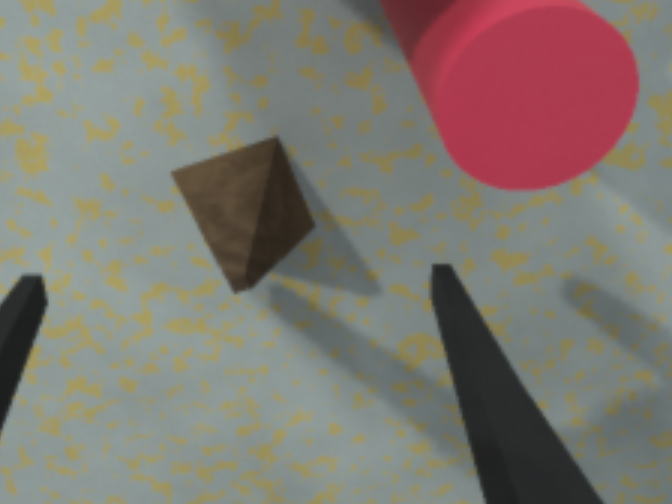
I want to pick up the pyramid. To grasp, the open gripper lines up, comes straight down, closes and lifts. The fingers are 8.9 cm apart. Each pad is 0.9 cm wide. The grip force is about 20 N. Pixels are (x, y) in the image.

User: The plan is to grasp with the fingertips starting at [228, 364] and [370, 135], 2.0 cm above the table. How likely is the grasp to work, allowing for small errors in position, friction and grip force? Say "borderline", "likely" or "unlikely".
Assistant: unlikely
